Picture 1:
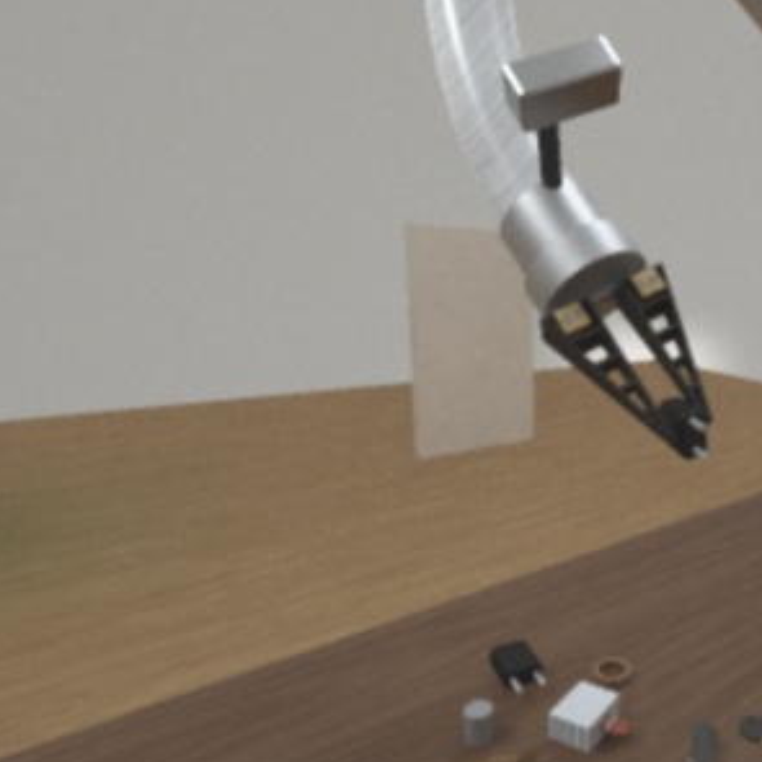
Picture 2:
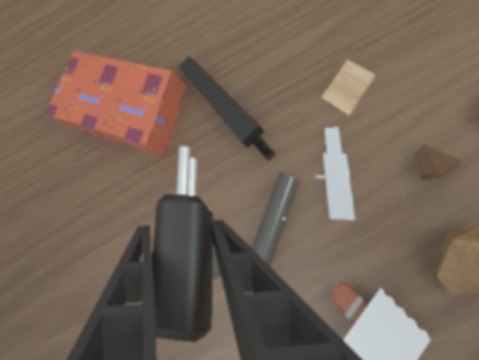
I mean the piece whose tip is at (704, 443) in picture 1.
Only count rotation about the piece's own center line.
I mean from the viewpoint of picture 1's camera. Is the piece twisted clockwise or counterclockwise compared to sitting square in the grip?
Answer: clockwise
